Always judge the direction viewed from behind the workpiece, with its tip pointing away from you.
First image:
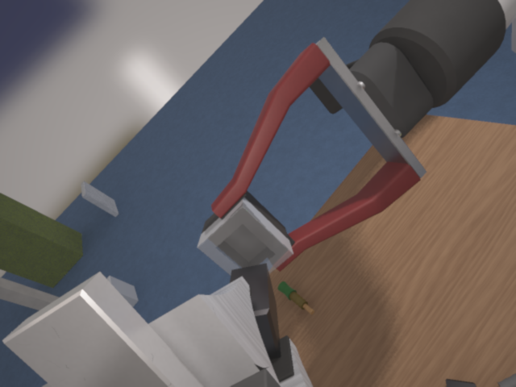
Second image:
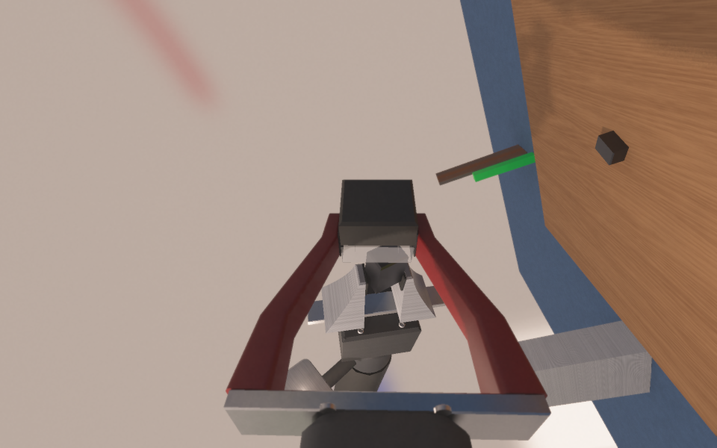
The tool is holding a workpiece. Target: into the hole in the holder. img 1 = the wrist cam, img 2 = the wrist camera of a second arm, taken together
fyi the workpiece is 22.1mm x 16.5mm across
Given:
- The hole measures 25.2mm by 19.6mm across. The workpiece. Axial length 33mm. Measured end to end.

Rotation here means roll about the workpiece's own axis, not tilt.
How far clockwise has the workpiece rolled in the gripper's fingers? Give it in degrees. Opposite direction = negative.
21

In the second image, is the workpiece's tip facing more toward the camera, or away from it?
Toward

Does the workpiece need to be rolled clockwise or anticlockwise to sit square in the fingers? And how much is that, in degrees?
Anticlockwise, 21°
